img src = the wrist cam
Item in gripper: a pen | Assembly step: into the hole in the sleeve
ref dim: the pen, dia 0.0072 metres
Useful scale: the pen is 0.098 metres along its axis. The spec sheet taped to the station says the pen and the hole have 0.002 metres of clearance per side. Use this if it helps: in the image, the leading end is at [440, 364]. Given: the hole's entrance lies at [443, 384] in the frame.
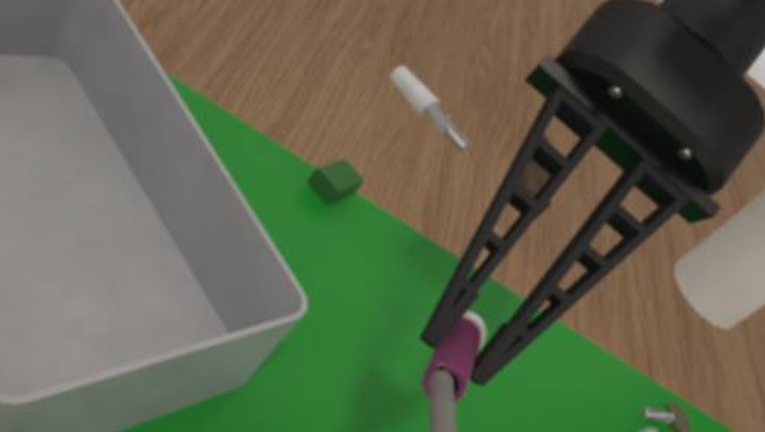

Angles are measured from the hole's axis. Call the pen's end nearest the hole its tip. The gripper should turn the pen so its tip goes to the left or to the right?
So the tip goes to the right.
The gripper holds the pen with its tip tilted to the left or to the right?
The tip is tilted to the left.
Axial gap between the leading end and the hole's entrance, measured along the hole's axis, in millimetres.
13 mm
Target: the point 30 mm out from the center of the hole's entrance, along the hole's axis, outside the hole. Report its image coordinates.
[427, 431]
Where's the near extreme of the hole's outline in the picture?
[448, 371]
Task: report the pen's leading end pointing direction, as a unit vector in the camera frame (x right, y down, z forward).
[0.01, -0.25, 0.97]
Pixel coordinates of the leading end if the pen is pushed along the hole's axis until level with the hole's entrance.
[447, 346]
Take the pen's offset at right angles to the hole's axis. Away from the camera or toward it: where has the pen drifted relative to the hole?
Toward it
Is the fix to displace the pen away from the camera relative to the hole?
Yes
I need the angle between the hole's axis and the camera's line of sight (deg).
30
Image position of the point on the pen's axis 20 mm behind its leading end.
[441, 388]
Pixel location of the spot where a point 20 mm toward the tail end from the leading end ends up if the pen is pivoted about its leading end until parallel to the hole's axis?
[429, 394]
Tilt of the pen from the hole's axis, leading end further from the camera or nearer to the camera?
Further
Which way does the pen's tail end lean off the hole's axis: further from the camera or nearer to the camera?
Nearer
